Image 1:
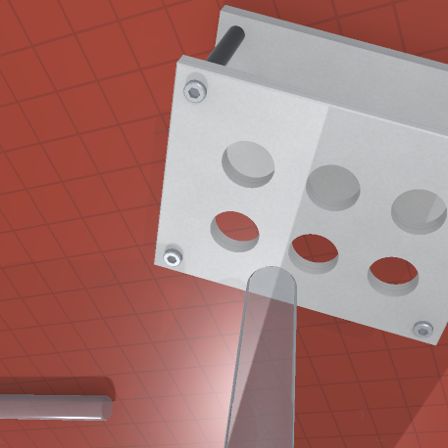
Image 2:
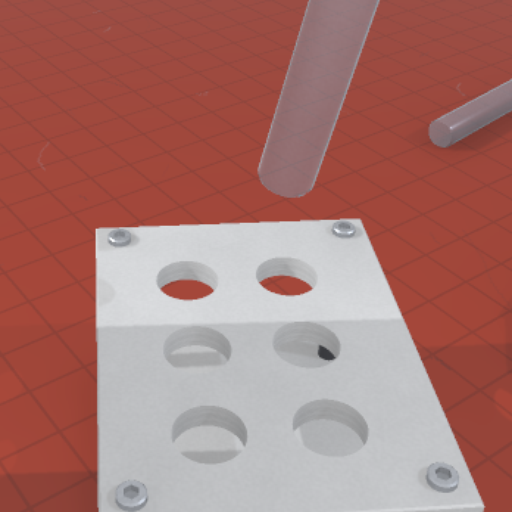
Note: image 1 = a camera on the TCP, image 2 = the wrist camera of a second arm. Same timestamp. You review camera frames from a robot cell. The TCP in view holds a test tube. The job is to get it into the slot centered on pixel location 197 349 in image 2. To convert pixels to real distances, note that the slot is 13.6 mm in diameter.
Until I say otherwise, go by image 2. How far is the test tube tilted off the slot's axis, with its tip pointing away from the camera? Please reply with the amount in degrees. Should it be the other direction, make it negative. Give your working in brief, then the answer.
If it were straight, the test tube would be seen about 58° from end-on
It's seen about 53° from end-on
Its tail end leans 58 - 53 = 5° toward the camera, so its tip points away from the camera
Answer: 5

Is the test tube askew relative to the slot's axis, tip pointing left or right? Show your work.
Tip at [284, 180]
30 mm back along its center line: [329, 42]
If it were straight, that would be at [297, 30]
The difference has a component of 32.1 px right
At about 6.0 px/mm, that's 32.1 / 6.0 = 5.4 mm
Its tail end leans asin(5.4 / 30) = 10° that way, so its tip points left
Answer: left

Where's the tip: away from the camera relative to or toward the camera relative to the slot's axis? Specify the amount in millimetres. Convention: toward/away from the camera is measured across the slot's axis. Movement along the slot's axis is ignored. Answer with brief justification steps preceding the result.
Image 2: tip at [284, 180], slot at [197, 349]
Image 1: tip at [272, 285], slot at [313, 254]
Let g be the gap along the axis, d the offset away from image 2's camera, and s the offset to the right in image 2
s ≈ 14.8 mm
In image 2 it looks 31.4 mm out along the axis: 0.74 g + 0.67 d - 0.04 s = 31.4
In image 1 it looks -6.8 mm across the axis (right is positive): -0.98 d + 0.2 s = -6.8
Solving: g = 34.2 mm, d = 10.0 mm
Answer: away, 10.0 mm

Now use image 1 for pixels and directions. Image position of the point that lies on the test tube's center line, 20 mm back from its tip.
[267, 344]

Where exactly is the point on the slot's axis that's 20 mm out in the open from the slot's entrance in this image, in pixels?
[300, 304]

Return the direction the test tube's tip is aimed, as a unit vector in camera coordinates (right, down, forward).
[0.03, -0.46, 0.89]

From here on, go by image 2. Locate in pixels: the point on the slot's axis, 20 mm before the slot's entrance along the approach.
[199, 268]

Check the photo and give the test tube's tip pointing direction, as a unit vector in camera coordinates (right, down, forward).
[-0.18, 0.76, 0.62]

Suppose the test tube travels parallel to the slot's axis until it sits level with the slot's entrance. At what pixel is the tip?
[272, 321]

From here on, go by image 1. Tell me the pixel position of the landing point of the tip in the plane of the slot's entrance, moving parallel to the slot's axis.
[299, 198]

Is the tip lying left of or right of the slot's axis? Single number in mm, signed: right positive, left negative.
-7.4

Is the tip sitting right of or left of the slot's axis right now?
left
